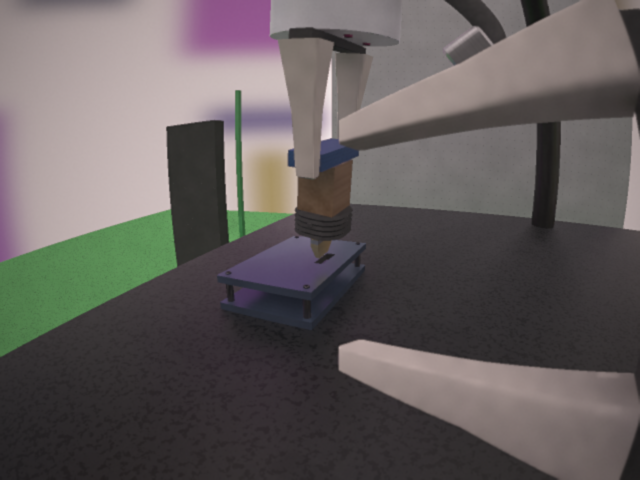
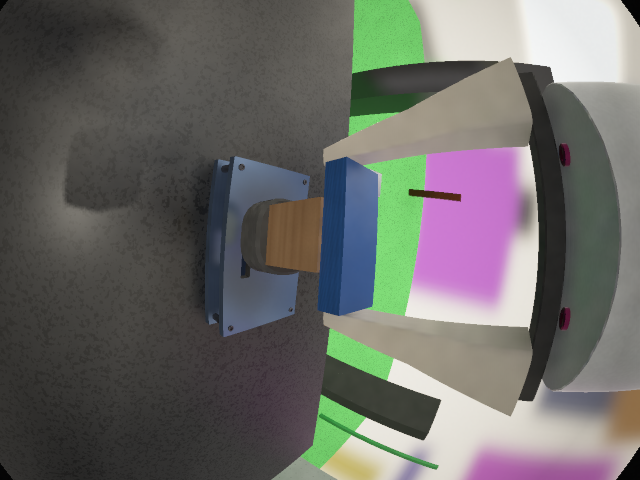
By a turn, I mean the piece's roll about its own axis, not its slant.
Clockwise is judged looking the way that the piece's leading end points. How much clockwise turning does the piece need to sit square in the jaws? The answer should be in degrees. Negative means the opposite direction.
-5

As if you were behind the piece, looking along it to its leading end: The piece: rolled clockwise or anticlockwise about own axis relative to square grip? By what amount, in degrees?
clockwise, 5°

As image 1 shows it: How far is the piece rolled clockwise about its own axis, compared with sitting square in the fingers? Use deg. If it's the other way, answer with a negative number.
5
